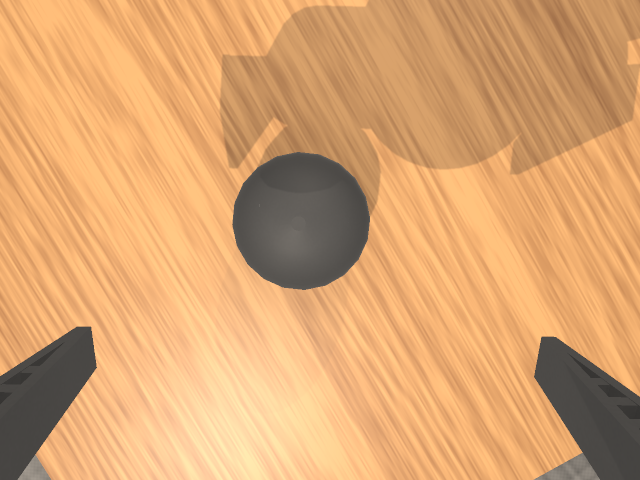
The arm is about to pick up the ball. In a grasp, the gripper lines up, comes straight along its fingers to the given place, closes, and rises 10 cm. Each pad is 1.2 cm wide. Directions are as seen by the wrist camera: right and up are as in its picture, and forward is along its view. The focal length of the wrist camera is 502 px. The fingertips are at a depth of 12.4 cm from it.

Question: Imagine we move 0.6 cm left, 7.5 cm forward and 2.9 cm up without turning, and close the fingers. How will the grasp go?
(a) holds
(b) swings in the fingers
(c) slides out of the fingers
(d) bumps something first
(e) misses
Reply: a

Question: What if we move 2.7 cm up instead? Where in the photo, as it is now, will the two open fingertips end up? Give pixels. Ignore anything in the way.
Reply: (94, 238) and (537, 247)

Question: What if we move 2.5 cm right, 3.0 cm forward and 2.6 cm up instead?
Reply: (219, 242) and (575, 250)
